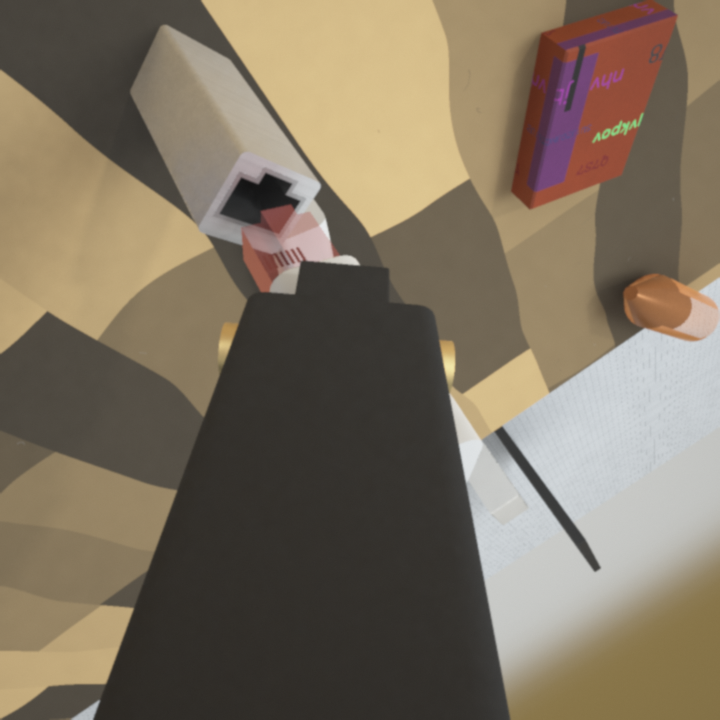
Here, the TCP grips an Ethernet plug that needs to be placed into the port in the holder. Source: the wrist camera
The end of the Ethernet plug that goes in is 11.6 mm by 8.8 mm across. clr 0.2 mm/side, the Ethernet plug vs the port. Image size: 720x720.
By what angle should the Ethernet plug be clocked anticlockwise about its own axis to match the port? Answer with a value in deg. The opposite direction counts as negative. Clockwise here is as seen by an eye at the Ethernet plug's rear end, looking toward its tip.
-34
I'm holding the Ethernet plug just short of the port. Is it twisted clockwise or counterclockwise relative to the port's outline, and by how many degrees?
Counterclockwise, 34 degrees.
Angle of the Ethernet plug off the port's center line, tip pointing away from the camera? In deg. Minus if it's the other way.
0
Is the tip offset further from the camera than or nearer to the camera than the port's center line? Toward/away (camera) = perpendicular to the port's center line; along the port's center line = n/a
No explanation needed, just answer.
Further
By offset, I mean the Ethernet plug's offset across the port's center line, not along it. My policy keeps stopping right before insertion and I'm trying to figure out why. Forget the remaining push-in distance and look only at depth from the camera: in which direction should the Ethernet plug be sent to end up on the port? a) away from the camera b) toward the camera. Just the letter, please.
b
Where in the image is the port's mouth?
(261,207)
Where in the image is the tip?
(276,234)
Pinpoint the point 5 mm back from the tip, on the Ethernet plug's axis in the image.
(287,253)
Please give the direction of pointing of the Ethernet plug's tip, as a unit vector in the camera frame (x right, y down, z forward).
[-0.44, -0.71, 0.55]
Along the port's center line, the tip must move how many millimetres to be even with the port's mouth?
4.2 mm
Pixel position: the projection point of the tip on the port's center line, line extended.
(270,222)
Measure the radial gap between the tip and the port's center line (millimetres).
2.9 mm
